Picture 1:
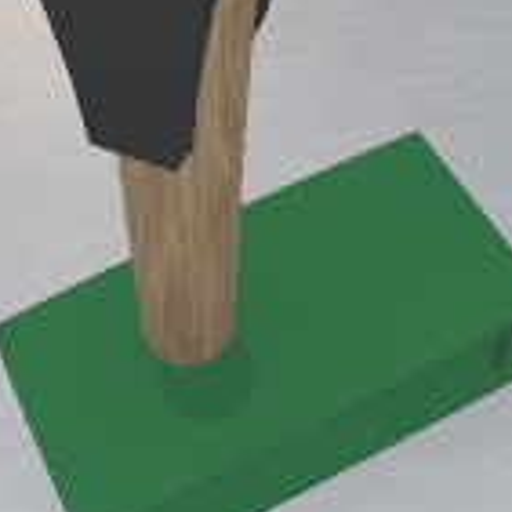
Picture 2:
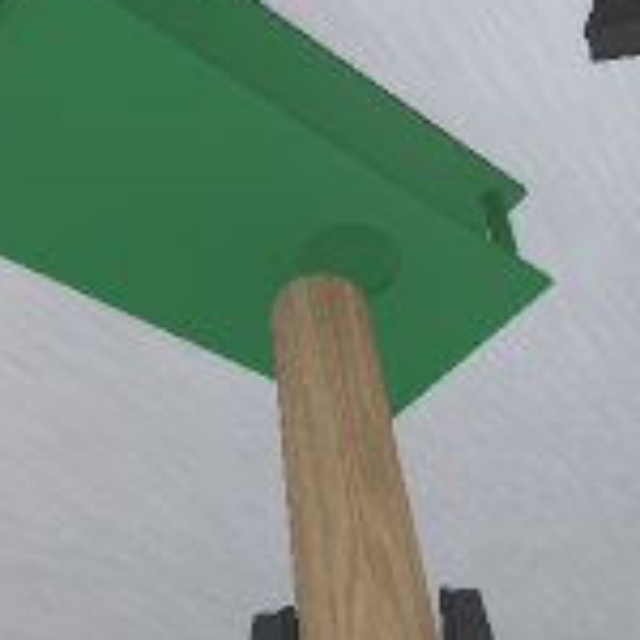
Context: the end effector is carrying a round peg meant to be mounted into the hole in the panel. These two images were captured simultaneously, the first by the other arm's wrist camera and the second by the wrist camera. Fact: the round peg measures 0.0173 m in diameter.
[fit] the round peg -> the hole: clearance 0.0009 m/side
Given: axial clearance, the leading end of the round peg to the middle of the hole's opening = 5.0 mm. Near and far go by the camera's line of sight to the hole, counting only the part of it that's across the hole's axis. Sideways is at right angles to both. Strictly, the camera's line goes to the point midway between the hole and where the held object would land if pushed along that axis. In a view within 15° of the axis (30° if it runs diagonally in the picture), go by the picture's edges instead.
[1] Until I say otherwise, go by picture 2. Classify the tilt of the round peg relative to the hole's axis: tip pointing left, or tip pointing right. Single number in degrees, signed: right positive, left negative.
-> -3
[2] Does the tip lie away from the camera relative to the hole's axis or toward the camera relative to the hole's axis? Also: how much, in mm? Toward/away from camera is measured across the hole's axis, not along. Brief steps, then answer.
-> Picture 2: tip at (318, 309), hole at (349, 263)
Picture 1: tip at (188, 326), hole at (207, 375)
Let g be the gap along the axis, d the offset away from picture 2's camera, and s the offset to the right in picture 2
s ≈ -6.3 mm
In picture 2 it looks 7.6 mm out along the axis: 0.66 g + 0.75 d + 0.02 s = 7.6
In picture 1 it looks -0.5 mm across the axis (right is positive): -0.77 d - 0.64 s = -0.5
Solving: g = 5.0 mm, d = 5.9 mm
Answer: 5.9 mm away
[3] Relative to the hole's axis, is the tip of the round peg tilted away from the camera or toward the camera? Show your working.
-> Tip at (318, 309)
50 mm back along its center line: (347, 497)
If it were straight, that would be at (334, 539)
The difference has a component of 35.2 px toward the camera
At about 3.88 px/mm, that's 35.2 / 3.88 = 9.1 mm
Its back end leans asin(9.1 / 50) = 10° that way, so its tip points away from the camera
Answer: away
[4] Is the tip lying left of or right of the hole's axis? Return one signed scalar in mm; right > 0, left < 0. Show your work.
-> Tip at (318, 309), hole at (349, 263)
Gap along the axis ≈ 5.0 mm
Pushed straight in, it lands at (317, 290)
Its miss has a component of 34.4 px left
Scale that way ≈ 5.5 px/mm
Offset = 34.4 / 5.5 = 6.3 mm
Answer: -6.3
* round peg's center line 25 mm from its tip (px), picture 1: (185, 264)
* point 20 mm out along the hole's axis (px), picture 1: (189, 321)
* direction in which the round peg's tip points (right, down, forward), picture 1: [-0.18, 0.32, 0.93]
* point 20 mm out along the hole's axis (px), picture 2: (357, 342)
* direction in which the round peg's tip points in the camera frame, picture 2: [-0.19, -0.60, 0.77]
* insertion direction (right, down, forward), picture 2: [-0.14, -0.74, 0.66]
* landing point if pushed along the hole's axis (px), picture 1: (192, 340)
